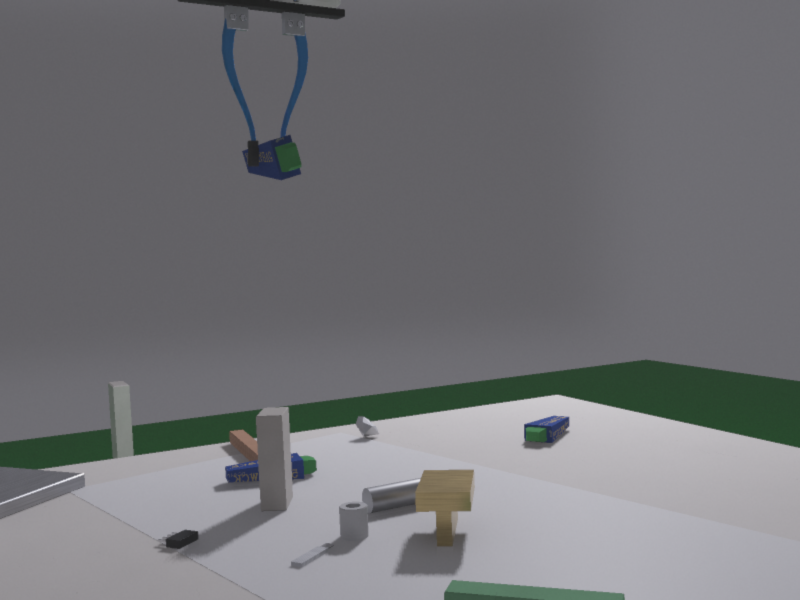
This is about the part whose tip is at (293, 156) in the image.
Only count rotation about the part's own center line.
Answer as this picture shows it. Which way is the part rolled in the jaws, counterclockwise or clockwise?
Counterclockwise

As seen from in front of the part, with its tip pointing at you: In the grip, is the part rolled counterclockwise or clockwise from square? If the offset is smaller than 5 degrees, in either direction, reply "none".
Counterclockwise

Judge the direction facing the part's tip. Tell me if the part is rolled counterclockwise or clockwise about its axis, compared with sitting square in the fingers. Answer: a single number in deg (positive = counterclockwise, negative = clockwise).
16

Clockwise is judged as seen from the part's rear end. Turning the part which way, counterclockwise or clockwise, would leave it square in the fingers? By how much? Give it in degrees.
Counterclockwise, 16 degrees
